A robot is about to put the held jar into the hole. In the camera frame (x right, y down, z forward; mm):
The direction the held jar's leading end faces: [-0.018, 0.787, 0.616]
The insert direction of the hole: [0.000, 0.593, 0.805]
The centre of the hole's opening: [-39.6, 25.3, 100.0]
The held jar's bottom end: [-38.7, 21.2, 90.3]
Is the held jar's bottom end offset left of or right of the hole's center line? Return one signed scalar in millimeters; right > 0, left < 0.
0.9
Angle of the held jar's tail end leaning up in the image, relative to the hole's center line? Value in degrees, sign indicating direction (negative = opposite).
15.6
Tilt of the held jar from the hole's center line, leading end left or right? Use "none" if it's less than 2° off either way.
none
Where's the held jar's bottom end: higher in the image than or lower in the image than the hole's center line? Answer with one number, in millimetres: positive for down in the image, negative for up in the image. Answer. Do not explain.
2.4
